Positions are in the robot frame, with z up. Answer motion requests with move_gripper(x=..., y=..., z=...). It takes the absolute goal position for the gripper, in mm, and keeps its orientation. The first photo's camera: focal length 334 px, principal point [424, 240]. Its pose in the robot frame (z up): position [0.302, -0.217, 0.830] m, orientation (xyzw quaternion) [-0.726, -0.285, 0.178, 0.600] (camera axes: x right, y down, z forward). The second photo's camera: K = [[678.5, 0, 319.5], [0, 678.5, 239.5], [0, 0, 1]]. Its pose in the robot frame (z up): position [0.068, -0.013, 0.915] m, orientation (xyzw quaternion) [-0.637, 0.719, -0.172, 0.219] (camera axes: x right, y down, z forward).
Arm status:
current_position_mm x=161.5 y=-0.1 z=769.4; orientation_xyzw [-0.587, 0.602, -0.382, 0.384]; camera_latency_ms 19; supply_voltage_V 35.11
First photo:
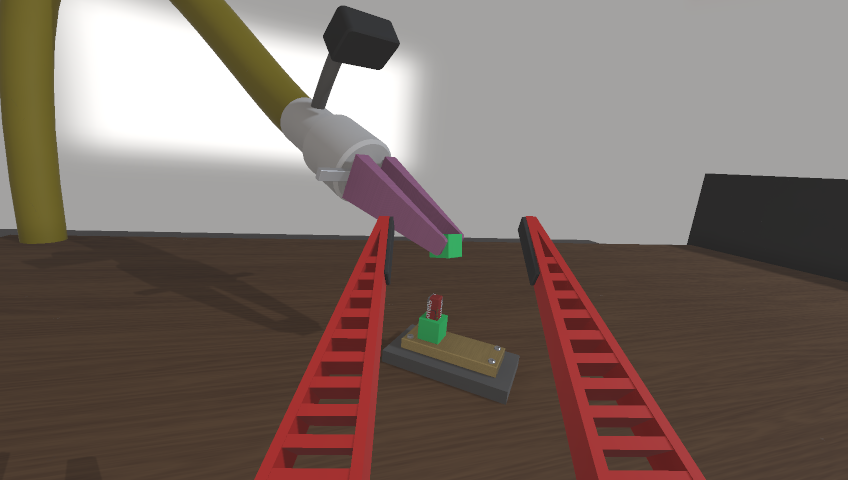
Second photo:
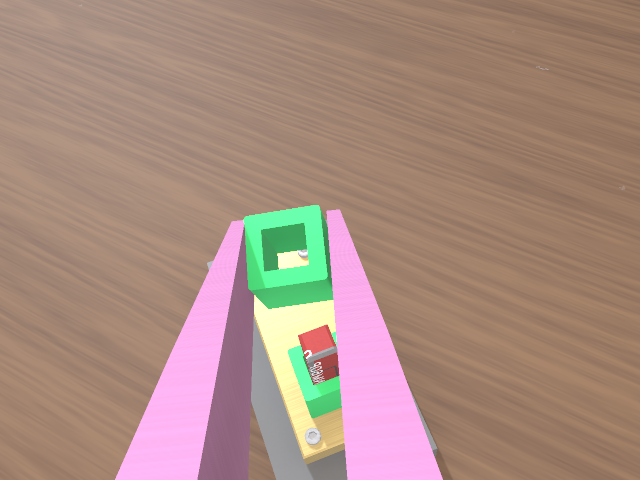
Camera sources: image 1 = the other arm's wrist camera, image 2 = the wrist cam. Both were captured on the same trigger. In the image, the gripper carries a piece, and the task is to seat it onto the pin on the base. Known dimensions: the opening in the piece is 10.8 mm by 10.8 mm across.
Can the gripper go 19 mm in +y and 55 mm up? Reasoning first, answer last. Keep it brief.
Now at x=161.5 y=-0.1 z=769.4
Move by x=0.0 y=19.0 z=55.0
x: 161.5 + 0.0 = 161.5
y: -0.1 + 19.0 = 18.9
z: 769.4 + 55.0 = 824.4
Final answer: move_gripper(x=161.5, y=18.9, z=824.4)
